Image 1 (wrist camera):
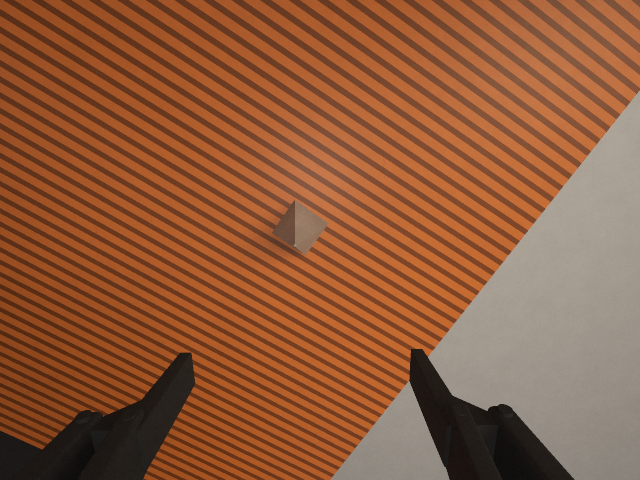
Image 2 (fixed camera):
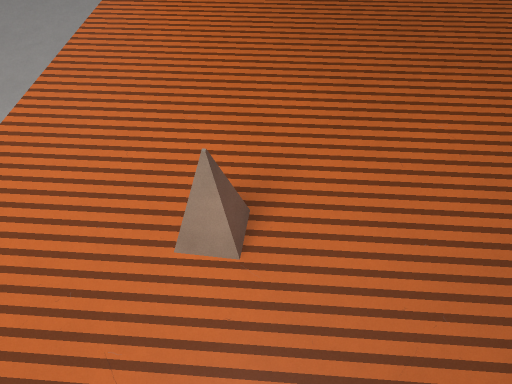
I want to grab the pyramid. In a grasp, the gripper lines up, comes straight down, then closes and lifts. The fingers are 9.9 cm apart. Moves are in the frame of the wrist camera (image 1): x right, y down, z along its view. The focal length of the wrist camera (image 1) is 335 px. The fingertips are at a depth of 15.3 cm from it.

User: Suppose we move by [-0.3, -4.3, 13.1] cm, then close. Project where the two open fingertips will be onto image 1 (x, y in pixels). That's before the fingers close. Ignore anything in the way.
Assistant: [248, 258] and [364, 256]

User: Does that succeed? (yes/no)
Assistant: no
